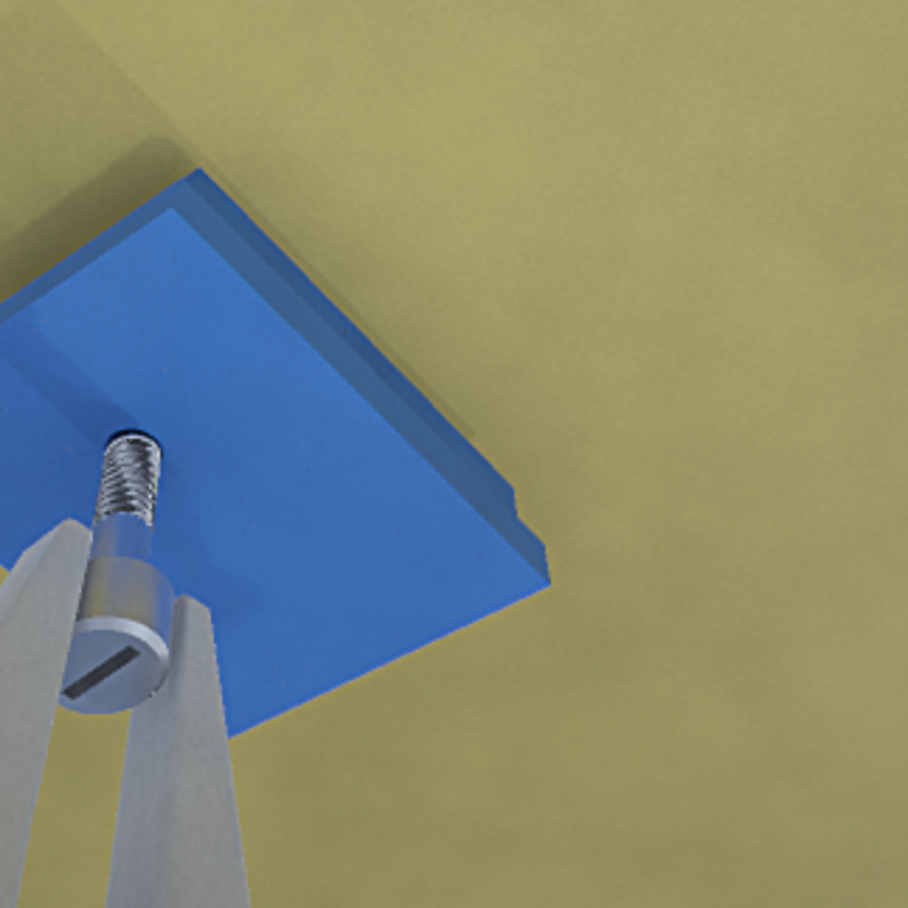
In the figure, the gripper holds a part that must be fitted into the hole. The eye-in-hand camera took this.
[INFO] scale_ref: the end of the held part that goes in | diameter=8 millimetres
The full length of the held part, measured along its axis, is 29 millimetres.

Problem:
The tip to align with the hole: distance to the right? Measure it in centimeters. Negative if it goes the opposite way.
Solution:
-0.01
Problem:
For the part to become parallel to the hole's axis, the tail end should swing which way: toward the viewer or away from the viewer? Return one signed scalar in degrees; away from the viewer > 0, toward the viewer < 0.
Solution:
4
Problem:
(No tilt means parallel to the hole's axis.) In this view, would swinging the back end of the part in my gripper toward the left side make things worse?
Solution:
No
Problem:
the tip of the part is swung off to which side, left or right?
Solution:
left
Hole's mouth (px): [133, 450]
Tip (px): [133, 454]
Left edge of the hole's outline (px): [105, 443]
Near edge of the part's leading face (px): [139, 433]
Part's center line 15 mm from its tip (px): [118, 554]
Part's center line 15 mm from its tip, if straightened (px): [103, 557]
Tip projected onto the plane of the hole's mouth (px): [134, 450]
